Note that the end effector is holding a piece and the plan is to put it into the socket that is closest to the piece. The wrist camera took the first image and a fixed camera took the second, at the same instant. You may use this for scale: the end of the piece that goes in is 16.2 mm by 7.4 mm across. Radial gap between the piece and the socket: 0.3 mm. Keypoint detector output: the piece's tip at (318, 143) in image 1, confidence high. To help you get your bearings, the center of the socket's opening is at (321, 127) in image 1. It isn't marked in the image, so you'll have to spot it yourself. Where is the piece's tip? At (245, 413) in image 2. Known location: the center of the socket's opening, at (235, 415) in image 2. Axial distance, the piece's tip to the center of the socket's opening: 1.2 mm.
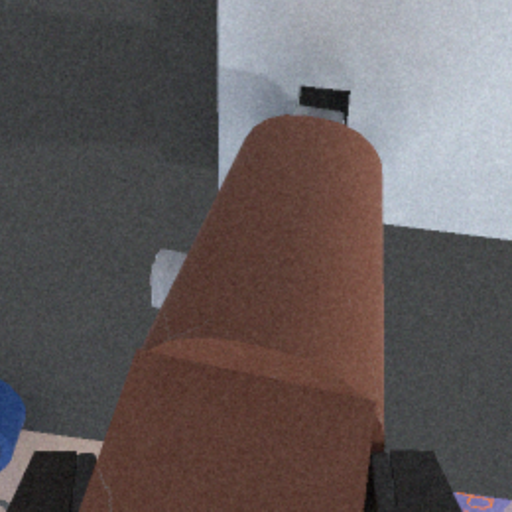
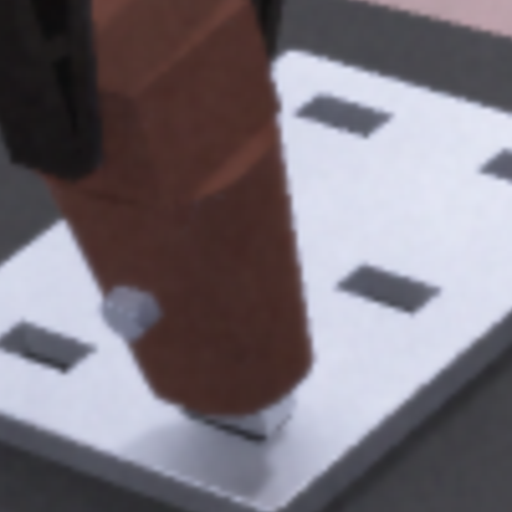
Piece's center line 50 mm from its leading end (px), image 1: (253, 435)
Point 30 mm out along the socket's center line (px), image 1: (302, 288)
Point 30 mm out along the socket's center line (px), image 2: (202, 255)
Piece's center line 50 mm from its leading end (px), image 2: (160, 149)
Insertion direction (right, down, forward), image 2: [0.09, 0.80, 0.60]
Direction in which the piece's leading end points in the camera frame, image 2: [0.17, 0.77, 0.61]
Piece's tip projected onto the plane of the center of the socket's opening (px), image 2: (246, 419)
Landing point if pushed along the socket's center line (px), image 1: (319, 137)
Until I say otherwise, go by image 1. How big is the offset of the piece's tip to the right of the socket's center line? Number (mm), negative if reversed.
-0.1
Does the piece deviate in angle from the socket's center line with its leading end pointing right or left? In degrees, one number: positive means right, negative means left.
+4
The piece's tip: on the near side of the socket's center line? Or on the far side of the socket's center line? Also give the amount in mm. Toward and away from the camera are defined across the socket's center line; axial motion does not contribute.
Far side, 2.5 mm
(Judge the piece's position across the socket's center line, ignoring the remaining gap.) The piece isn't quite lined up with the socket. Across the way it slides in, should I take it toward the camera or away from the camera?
toward
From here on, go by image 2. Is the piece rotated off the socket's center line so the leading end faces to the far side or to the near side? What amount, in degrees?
0°
